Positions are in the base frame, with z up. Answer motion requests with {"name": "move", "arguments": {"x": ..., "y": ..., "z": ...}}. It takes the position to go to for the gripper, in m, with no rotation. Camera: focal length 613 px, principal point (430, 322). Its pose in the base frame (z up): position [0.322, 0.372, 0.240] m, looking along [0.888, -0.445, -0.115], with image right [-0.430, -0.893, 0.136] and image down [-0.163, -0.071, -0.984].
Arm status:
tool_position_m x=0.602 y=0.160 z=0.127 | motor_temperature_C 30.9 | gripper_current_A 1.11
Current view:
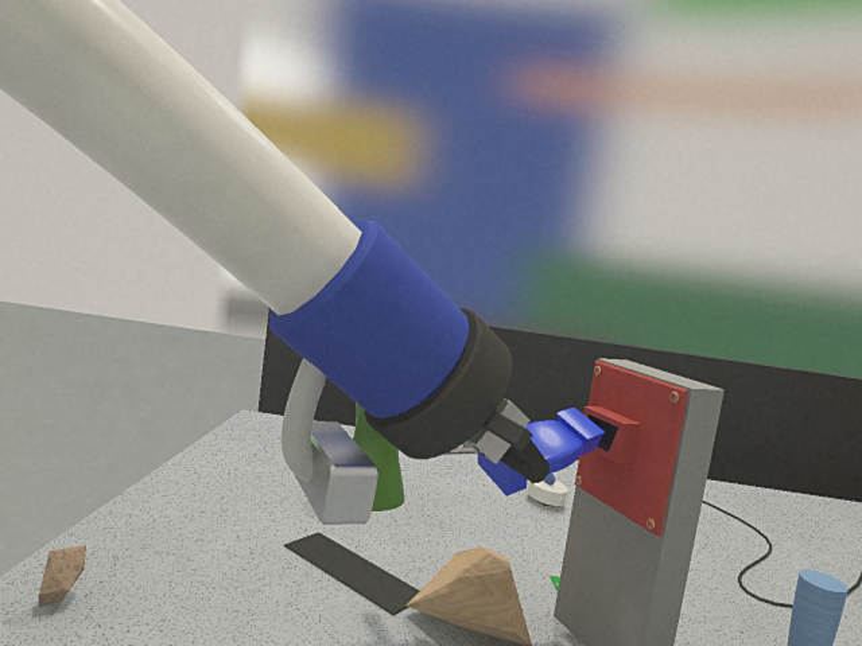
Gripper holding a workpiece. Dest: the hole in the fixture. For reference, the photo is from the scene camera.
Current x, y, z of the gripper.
x=0.602 y=0.160 z=0.127
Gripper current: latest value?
1.11 A
